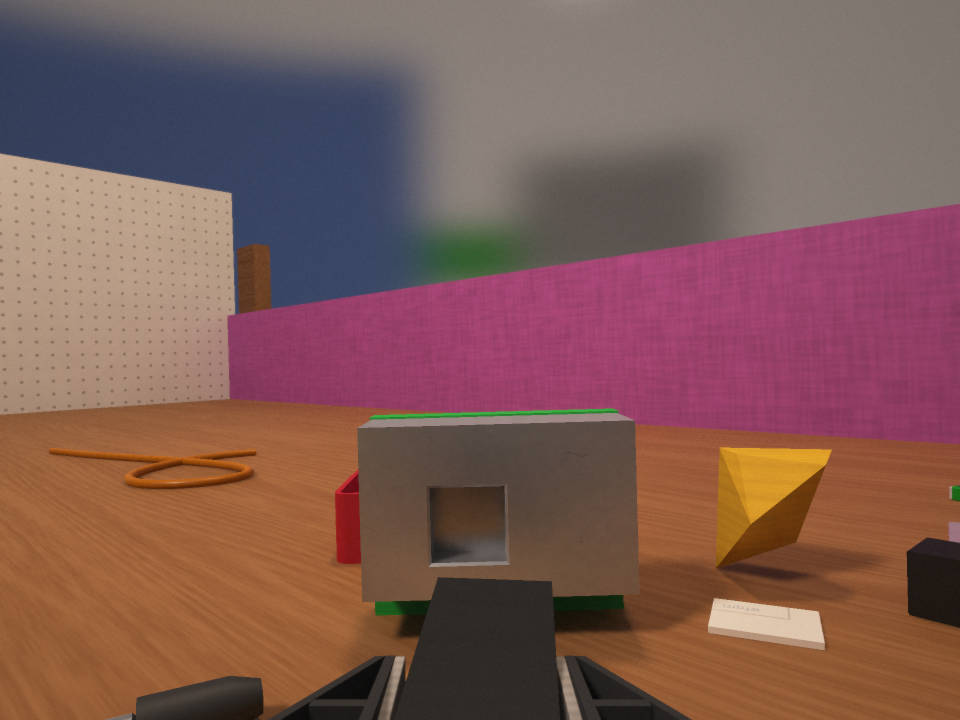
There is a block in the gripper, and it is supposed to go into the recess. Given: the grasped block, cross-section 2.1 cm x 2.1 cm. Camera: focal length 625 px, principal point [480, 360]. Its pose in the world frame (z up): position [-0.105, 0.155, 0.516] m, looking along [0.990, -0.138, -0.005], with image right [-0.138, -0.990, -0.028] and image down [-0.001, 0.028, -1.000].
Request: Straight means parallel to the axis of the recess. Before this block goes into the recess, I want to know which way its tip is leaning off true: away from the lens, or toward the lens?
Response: Toward the lens

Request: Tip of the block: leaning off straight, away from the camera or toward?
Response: Toward

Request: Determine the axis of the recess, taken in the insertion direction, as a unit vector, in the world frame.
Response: [0.99, -0.14, 0.00]

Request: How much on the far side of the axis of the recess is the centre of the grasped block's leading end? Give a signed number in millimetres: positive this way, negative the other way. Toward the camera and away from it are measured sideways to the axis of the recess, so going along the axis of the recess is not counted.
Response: 0

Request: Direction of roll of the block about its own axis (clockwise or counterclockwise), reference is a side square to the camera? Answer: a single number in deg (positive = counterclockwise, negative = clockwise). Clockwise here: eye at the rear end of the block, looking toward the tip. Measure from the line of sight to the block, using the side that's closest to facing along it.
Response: 6

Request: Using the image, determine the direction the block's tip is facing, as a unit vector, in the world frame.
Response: [0.97, -0.22, 0.14]

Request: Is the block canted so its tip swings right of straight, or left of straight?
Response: Right

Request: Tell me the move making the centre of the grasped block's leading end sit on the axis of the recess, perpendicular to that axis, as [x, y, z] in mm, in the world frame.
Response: [0.9, 6.3, 0.4]

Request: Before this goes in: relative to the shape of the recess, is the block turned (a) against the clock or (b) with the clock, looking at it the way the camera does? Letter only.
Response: b
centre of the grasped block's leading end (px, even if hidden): [494, 630]
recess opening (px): [467, 525]
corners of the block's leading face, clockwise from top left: [441, 578], [548, 582], [547, 681], [442, 676]
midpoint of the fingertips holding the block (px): [480, 712]
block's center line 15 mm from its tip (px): [489, 682]
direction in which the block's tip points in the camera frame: [0.08, -0.14, 0.99]
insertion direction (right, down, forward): [0.00, 0.00, 1.00]
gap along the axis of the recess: 72 mm
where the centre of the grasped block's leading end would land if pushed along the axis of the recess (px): [489, 526]
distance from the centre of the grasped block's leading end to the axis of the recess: 6 mm
